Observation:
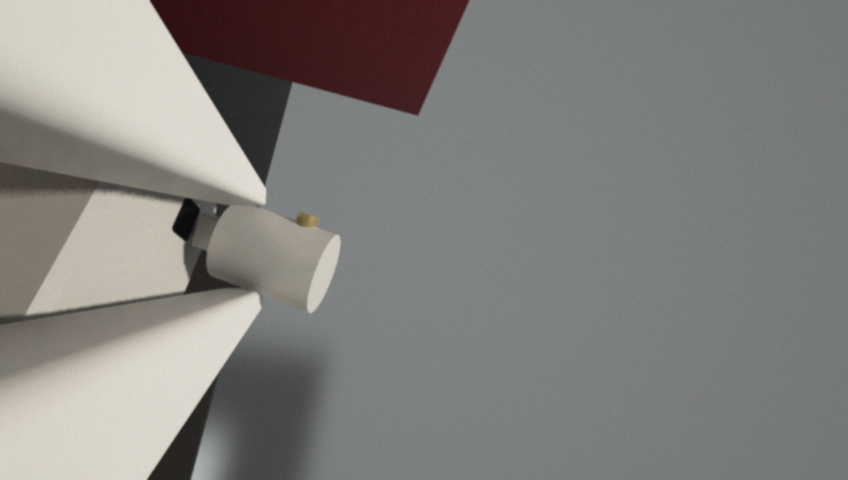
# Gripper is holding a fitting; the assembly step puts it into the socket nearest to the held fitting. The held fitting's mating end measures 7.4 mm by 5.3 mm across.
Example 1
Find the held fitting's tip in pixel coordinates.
(203, 229)
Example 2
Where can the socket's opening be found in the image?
(186, 218)
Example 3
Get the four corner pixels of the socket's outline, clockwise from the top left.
(186, 194), (200, 209), (186, 242), (171, 229)
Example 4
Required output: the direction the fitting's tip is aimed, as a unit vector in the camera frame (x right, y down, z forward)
[-0.94, -0.32, 0.12]
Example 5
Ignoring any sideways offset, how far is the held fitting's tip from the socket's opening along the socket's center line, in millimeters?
1.5 mm
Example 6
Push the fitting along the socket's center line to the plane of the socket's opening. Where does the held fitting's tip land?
(196, 229)
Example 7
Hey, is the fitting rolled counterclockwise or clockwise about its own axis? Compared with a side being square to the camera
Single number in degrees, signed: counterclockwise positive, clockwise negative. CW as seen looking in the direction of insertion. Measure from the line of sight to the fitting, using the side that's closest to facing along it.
9
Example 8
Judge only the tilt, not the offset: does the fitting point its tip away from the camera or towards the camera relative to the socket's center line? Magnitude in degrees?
Away, 5°
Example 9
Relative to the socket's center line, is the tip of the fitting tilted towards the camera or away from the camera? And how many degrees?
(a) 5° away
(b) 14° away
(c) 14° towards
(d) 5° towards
a
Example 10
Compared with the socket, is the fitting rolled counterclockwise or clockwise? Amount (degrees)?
Counterclockwise, 24°
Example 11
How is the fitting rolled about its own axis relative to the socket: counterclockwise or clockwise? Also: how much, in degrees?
Counterclockwise, 24°
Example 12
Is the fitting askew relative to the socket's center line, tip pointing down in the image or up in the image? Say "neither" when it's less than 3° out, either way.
Up
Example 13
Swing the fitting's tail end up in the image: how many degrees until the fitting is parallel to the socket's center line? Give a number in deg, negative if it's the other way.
11
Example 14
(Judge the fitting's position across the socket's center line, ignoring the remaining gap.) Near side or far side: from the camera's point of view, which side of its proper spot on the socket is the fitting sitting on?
Far side
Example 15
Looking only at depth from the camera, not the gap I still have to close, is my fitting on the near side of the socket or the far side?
It's on the far side.
